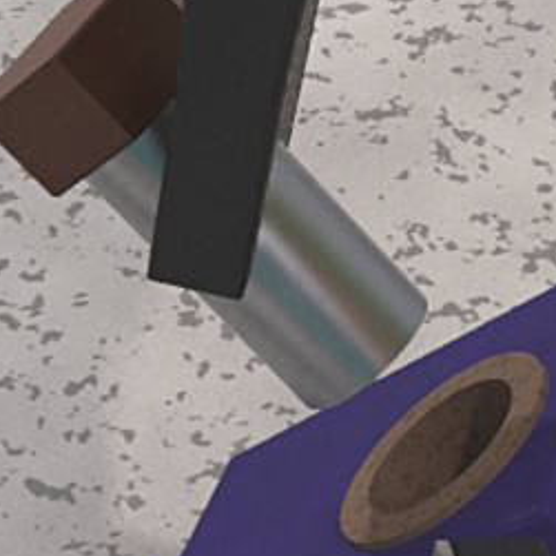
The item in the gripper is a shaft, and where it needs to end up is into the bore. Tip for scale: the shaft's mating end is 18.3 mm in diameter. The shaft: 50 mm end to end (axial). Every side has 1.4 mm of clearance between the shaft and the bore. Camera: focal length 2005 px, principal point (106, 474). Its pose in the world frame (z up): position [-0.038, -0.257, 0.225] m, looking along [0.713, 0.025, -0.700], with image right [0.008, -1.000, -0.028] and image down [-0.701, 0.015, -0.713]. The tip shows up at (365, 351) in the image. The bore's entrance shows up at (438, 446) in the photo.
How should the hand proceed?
Shift the shaft 0.0014 m to the left and 0.0034 m nearer to the camera. Then push it straight in.
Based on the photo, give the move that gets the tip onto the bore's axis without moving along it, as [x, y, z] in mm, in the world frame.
[-3.5, 0.6, 0.8]
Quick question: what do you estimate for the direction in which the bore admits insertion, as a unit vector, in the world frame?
[-0.27, -0.67, -0.69]
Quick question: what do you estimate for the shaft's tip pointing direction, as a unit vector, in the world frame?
[-0.27, -0.67, -0.69]
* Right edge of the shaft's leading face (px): (424, 295)
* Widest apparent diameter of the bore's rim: 185 px
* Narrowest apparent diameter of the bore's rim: 69 px
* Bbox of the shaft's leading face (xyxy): [304, 292, 427, 409]
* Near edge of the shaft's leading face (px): (384, 370)
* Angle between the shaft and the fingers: 53°
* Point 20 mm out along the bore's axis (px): (323, 325)
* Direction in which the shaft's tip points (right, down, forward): [0.69, 0.67, 0.28]
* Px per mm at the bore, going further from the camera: 3.3
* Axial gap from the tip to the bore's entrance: 0.0132 m
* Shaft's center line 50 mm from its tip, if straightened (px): (60, 30)
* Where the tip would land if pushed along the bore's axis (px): (440, 429)
